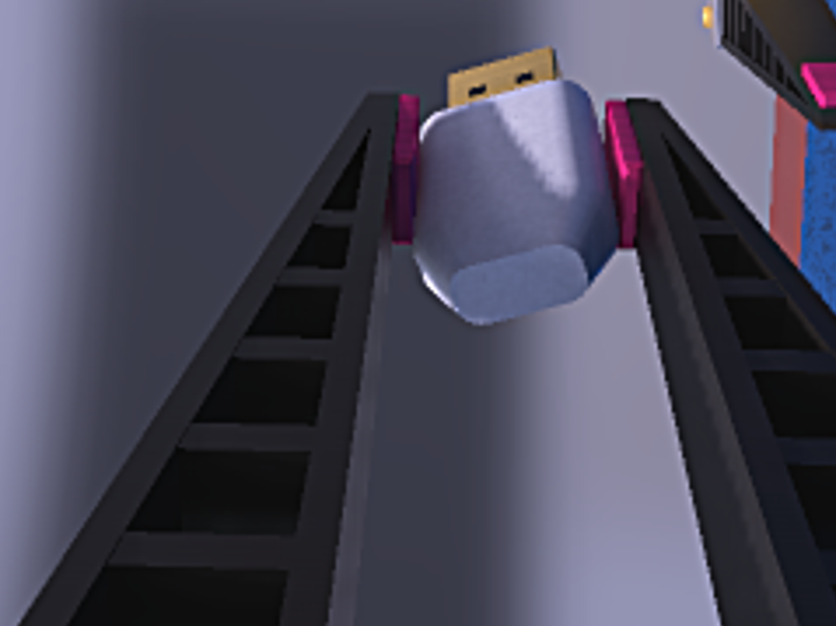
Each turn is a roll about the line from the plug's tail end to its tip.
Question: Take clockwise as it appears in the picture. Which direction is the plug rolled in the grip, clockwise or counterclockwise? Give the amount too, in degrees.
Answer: Counterclockwise, 19 deg
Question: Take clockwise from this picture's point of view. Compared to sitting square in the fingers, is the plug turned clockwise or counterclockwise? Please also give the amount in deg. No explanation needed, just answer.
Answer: Counterclockwise, 19 deg
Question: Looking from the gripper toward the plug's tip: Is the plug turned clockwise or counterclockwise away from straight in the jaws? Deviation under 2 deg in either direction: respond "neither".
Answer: Counterclockwise
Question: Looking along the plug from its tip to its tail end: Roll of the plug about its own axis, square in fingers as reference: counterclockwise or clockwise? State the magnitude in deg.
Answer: Clockwise, 19 deg
